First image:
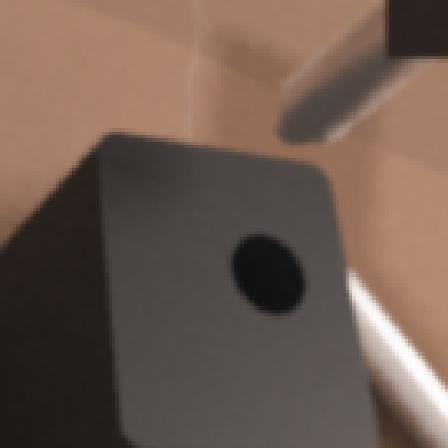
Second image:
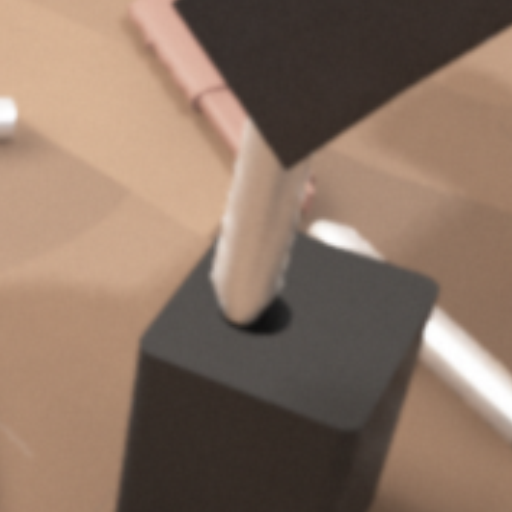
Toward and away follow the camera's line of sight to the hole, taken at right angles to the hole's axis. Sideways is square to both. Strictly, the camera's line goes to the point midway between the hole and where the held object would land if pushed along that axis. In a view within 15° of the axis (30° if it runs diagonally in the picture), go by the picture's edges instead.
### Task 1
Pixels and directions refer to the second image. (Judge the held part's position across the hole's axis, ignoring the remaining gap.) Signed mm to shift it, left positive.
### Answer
-2.2 mm

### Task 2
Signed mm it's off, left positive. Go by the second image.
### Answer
2.2 mm

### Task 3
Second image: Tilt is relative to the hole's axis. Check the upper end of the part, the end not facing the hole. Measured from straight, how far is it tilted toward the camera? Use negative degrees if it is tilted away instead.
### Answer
-3°

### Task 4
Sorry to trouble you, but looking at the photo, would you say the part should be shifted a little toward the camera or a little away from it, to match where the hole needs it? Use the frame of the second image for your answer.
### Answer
away
